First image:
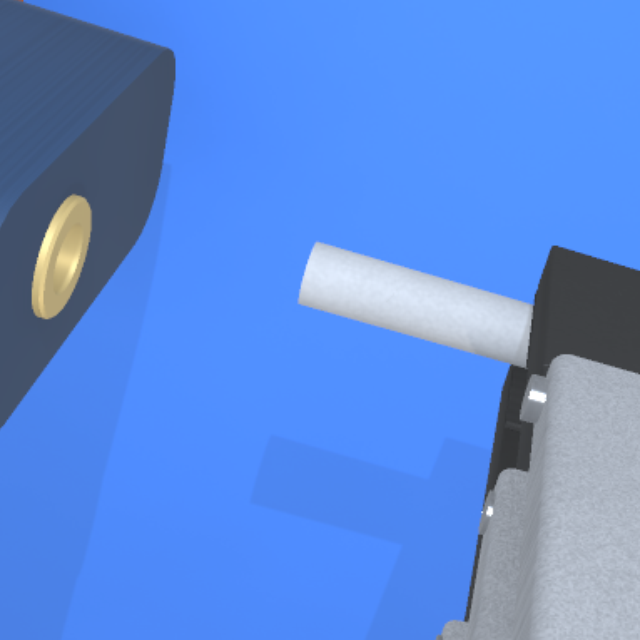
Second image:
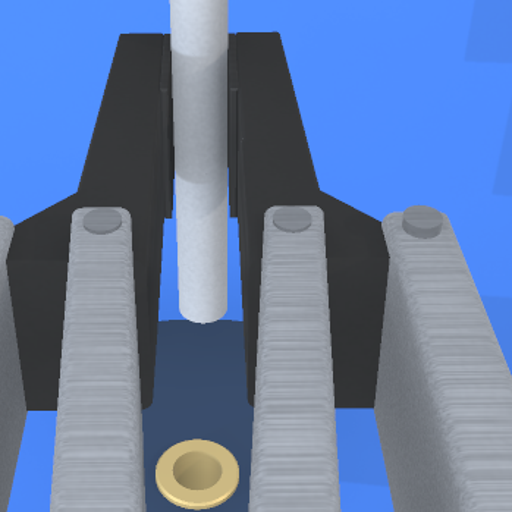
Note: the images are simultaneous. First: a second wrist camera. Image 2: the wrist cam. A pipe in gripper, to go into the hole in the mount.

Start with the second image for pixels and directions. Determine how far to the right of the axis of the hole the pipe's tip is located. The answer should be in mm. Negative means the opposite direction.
0.9
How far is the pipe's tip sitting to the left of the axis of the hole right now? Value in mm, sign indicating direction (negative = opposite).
-0.9
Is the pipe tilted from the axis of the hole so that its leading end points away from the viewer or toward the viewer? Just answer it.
away
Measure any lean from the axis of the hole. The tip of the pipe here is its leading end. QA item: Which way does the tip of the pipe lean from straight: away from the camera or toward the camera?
The tip leans 2° away from the camera.
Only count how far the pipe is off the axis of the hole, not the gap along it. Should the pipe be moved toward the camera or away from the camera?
toward the camera
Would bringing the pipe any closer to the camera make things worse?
No
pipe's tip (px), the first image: (308, 272)
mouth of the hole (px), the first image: (68, 258)
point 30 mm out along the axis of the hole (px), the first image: (301, 324)
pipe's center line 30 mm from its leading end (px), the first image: (509, 330)
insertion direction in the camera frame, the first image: [-0.94, -0.27, -0.18]
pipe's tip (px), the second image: (203, 306)
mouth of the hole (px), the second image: (197, 470)
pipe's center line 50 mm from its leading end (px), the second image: (199, 76)
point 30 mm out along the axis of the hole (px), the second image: (198, 350)
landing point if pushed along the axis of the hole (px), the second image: (202, 413)
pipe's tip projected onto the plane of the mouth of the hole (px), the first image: (108, 214)
